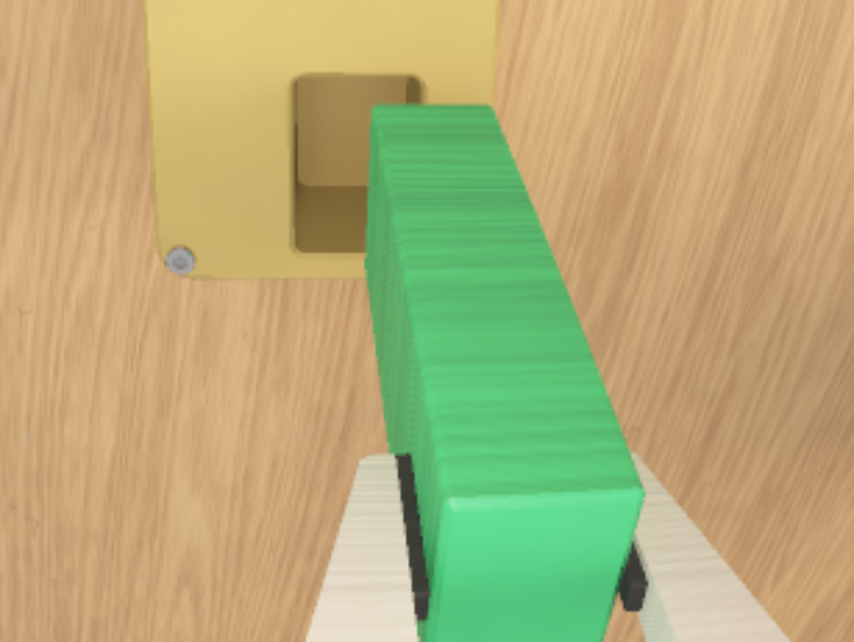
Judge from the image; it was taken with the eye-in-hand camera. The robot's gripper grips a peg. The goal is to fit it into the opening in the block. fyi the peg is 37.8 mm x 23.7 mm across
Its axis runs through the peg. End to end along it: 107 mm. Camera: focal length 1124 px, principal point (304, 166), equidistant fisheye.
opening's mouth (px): (356, 169)
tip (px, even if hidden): (426, 189)
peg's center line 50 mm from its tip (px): (463, 337)
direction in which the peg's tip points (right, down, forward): [-0.02, -0.46, 0.89]
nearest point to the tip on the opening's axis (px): (358, 195)
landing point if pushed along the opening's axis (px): (421, 163)

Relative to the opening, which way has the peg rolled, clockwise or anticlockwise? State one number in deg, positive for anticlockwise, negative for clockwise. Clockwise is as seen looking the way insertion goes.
-1

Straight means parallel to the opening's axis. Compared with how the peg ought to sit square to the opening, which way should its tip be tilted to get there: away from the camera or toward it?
Away from the camera

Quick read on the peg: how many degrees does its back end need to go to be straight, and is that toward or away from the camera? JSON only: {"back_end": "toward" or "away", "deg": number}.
{"back_end": "toward", "deg": 5}

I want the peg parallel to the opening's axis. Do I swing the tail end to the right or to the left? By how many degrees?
left, 1 degree

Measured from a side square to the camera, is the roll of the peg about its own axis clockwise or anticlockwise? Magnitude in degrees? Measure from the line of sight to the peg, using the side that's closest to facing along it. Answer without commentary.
clockwise, 16 degrees
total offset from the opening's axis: 13.7 mm
